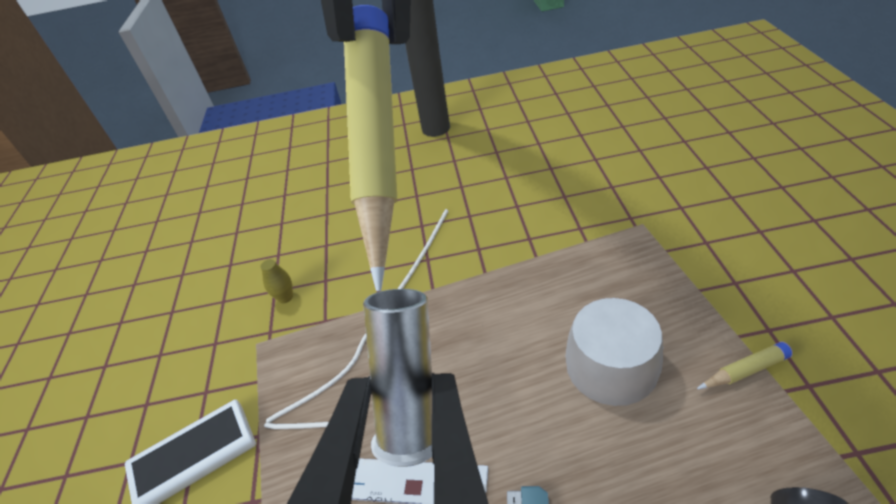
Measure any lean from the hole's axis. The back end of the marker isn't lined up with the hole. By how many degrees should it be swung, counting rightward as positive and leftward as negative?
-2°
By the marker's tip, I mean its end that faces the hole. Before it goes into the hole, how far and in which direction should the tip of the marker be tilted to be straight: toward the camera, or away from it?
24° away from the camera
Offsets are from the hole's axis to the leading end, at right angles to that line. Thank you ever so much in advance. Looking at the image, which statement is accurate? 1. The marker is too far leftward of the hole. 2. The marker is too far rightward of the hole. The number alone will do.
1
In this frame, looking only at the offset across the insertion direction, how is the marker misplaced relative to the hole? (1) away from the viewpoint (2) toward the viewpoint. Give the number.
1
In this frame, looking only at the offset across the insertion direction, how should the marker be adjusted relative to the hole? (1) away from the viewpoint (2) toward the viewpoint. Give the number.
2
